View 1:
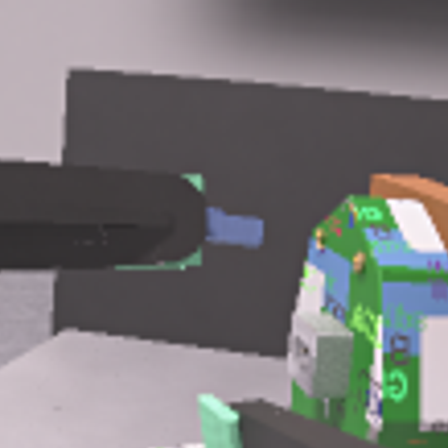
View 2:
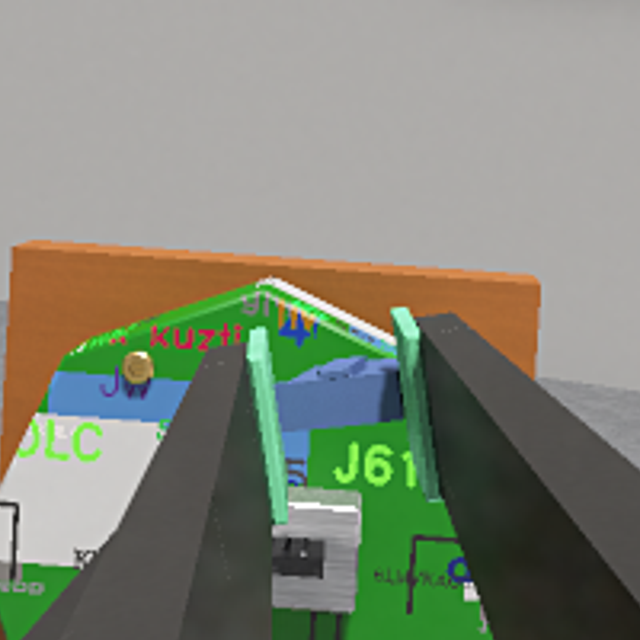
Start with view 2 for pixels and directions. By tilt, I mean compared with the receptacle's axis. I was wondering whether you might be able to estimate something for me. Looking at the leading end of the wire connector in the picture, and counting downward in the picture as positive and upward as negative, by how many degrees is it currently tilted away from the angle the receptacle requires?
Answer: +3°
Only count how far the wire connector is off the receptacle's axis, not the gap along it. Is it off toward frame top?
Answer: Yes
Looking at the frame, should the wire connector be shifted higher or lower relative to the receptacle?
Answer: Lower
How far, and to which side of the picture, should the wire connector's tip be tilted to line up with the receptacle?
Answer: 9° to the left
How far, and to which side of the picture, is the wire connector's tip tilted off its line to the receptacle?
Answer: 9° to the right
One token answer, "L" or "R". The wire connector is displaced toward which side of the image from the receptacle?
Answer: R
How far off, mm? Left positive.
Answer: -13 mm
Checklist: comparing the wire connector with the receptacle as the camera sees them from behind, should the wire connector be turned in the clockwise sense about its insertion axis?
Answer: Yes
